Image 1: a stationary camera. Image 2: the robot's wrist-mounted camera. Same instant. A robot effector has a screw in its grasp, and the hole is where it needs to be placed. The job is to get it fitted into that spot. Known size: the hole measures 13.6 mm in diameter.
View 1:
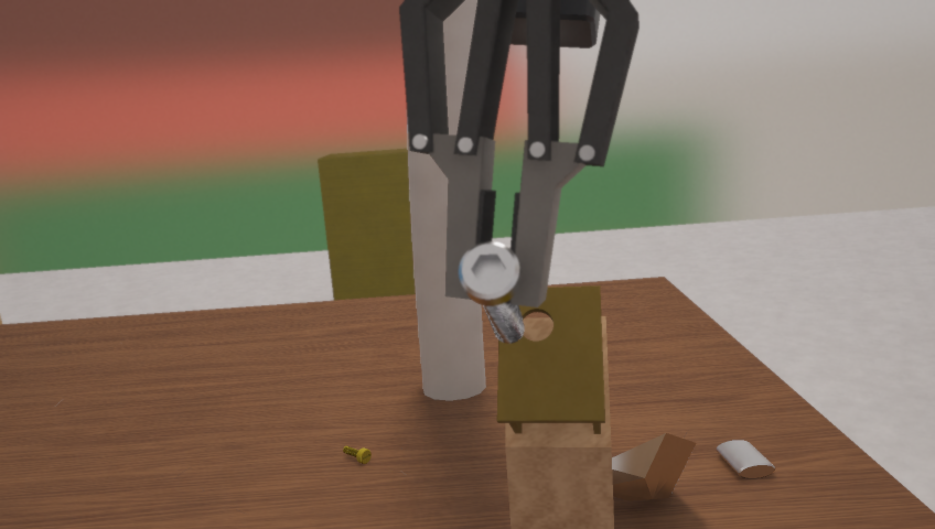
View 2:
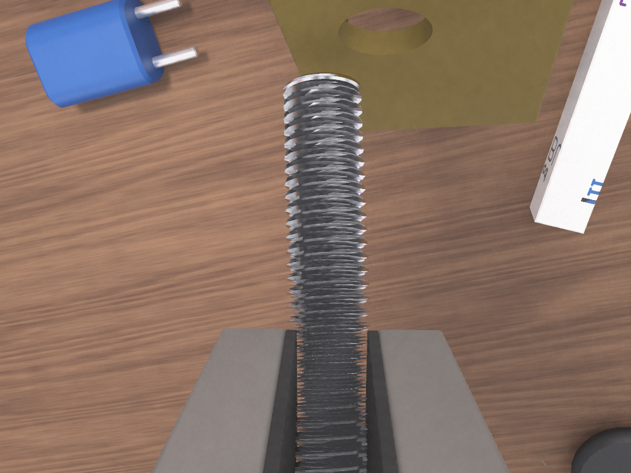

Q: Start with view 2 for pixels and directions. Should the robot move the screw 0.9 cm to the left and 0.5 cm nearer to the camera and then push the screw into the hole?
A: Not yet. That move goes the wrong way. Tilt the screw's rear end 2.1 degrees to the left and 3.2 degrees nearer to the camera, pivoting on its tip. Move the screw 0.9 cm to the right and 0.5 cm nearer to the camera. Then slide it straight in.
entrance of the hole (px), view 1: (536, 324)
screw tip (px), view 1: (509, 329)
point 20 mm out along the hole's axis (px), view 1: (531, 306)
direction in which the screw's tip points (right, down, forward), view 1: [0.14, 0.36, 0.92]
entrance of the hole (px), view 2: (385, 32)
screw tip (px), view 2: (322, 86)
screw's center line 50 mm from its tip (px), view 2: (332, 431)
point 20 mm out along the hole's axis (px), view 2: (386, 164)
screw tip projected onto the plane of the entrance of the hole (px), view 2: (322, 50)
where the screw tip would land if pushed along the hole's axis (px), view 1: (511, 334)
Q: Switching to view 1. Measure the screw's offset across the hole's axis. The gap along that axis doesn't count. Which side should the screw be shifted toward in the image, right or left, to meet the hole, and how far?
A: Right, 11 mm
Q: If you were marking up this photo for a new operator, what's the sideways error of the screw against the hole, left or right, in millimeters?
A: Left, 11 mm
